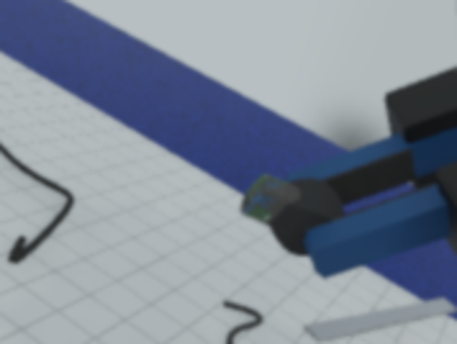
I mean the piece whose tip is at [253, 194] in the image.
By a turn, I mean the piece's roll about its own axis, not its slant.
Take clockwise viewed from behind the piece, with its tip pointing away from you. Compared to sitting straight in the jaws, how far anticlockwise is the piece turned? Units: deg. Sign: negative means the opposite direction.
+8
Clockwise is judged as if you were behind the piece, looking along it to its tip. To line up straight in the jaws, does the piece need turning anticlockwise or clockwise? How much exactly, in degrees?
Clockwise, 8°
